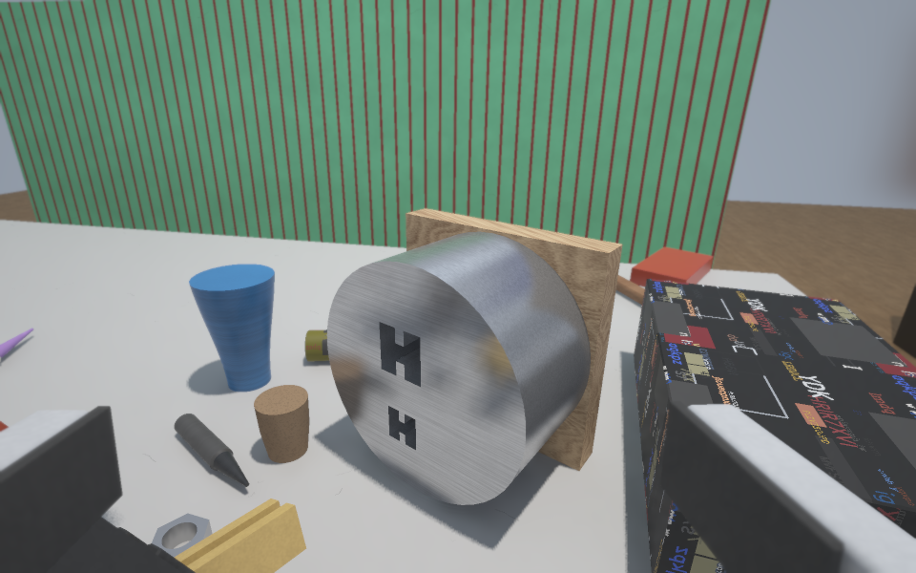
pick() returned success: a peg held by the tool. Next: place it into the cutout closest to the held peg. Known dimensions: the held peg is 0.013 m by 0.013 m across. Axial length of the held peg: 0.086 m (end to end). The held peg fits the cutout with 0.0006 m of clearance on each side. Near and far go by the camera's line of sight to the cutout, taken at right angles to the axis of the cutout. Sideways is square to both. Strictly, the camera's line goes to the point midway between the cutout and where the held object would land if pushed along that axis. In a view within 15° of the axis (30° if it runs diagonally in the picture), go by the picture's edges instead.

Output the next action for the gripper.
Swing the peg's back end 3° toward the bottom of the picture and 4° to the far side, pivoting on its tip. Twist it 21° clockwise, as seen from its back end. Move the peg 2.5 mm toward the top of the picture and 5.5 mm to the far side. Then slide it straight in.

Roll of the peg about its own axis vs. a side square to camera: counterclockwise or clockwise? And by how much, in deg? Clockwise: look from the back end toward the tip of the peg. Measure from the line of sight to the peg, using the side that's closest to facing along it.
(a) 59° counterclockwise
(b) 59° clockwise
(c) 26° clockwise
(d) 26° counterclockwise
c
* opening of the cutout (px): [402, 427]
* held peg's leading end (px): [288, 522]
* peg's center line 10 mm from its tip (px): [256, 544]
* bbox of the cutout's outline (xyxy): [388, 406, 416, 448]
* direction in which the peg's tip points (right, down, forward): [0.59, -0.19, 0.78]
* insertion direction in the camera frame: [0.60, -0.27, 0.75]
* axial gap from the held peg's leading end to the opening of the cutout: 53.8 mm
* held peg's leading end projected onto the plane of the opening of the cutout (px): [412, 428]
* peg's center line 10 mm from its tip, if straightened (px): [256, 546]
